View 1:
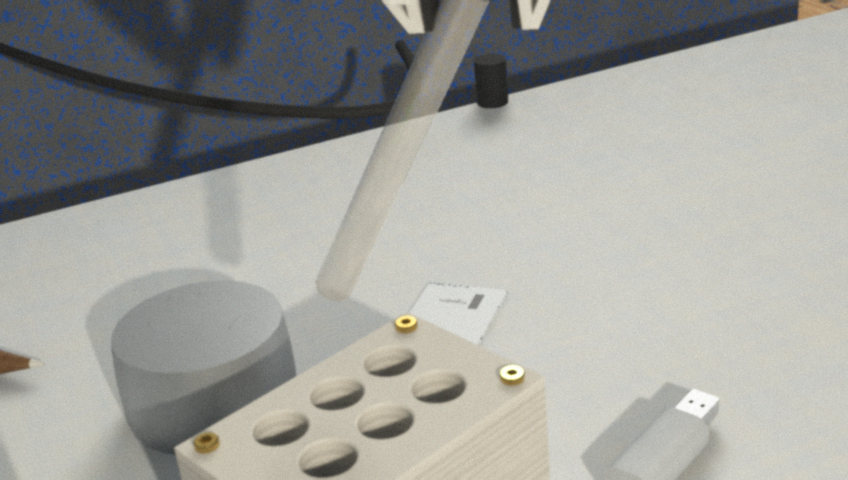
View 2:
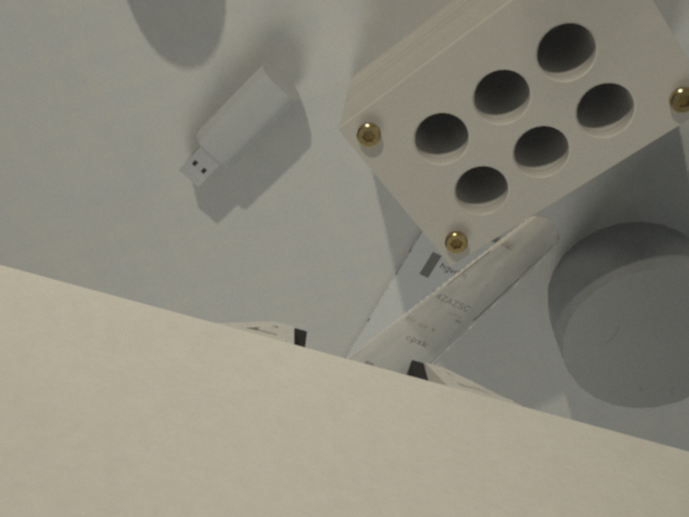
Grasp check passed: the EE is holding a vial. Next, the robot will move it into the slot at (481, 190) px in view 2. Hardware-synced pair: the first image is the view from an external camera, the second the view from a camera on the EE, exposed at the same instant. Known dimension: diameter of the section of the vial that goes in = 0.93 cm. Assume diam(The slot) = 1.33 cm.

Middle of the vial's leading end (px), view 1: (332, 289)
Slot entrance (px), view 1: (389, 360)
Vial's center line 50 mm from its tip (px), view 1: (409, 121)
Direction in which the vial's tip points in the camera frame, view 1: [-0.38, 0.77, 0.51]
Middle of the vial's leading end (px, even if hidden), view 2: (540, 234)
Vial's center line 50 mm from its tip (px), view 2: (449, 312)
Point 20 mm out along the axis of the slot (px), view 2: (488, 226)
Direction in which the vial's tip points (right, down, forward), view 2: [0.53, -0.30, 0.79]
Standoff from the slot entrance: 22.5 mm
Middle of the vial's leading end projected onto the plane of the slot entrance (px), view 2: (528, 192)
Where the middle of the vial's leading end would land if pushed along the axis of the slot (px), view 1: (343, 366)
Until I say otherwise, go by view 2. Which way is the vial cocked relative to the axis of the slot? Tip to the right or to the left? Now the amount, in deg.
Right, 23°
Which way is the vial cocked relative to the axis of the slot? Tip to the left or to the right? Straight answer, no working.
Right
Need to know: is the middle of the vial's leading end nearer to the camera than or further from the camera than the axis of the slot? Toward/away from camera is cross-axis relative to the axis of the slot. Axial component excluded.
Further
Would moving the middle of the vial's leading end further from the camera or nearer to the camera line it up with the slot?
Nearer
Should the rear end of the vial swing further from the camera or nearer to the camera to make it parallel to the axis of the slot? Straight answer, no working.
Further
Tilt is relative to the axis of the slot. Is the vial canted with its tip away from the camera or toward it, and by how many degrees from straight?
Tip away from the camera, 17°
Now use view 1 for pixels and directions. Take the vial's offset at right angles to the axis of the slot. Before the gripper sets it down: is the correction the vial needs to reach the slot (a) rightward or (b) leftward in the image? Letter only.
a
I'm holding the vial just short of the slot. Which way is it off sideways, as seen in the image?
Left.
